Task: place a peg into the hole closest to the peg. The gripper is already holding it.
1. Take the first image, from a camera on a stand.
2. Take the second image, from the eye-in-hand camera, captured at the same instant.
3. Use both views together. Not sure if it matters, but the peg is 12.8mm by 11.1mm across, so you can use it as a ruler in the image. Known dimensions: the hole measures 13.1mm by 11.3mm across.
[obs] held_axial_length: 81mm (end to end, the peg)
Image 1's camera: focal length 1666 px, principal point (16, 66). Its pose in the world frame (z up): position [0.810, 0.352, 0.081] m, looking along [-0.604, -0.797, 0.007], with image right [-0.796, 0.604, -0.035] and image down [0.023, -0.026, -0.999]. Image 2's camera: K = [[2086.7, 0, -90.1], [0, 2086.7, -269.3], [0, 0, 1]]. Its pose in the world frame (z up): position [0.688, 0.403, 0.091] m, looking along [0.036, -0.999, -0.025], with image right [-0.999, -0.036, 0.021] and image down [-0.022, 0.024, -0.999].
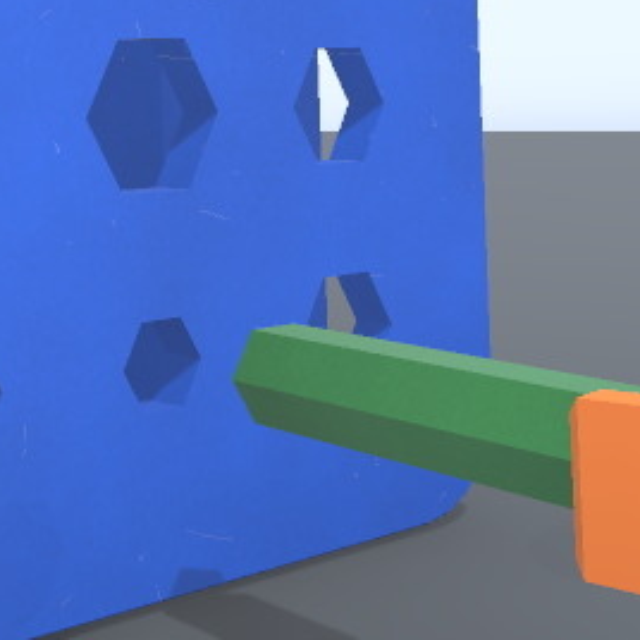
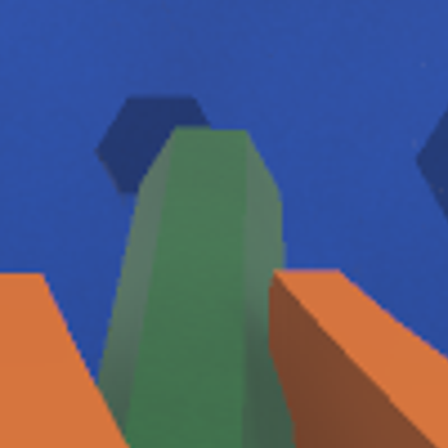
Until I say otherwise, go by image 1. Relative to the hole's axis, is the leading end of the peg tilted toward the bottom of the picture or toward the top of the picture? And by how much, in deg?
Up, 2 degrees
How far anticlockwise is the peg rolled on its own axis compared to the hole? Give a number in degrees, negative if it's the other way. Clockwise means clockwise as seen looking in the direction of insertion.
0
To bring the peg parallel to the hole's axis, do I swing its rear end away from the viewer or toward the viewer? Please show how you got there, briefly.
If it were straight, the peg would be seen about 47° from end-on
It's seen about 40° from end-on
Its rear end leans 47 - 40 = 7° toward the viewer, so its leading end points away from the viewer
Answer: Away
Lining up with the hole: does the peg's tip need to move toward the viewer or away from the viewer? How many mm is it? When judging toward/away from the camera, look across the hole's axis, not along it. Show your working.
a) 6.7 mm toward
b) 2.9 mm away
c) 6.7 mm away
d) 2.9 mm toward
Image 1: leading end at (274, 373), hole at (162, 364)
Image 2: leading end at (209, 188), hole at (160, 153)
Let g be the gap along the axis, d the offset away from image 1's camera, and s the offset downward in image 1
s ≈ -1.3 mm
In image 1 it looks 13.2 mm out along the axis: 0.68 g + 0.73 d = 13.2
In image 2 it looks 3.1 mm across the axis (right is positive): 0.81 d - 0.59 s = 3.1
Solving: g = 16.3 mm, d = 2.9 mm
Answer: d
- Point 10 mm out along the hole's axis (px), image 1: (218, 374)
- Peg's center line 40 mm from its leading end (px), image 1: (534, 431)
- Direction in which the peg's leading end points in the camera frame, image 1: [-0.50, 0.02, 0.87]
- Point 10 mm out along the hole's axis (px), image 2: (169, 177)
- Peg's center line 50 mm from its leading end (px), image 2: (195, 368)
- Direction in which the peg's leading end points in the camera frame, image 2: [0.16, -0.03, 0.99]
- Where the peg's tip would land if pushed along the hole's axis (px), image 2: (192, 149)
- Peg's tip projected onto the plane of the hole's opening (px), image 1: (181, 357)
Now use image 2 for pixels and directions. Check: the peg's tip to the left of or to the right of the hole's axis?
Right
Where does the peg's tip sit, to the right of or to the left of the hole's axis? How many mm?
Right, 3.1 mm
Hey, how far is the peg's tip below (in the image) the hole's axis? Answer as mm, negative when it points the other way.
-0.4
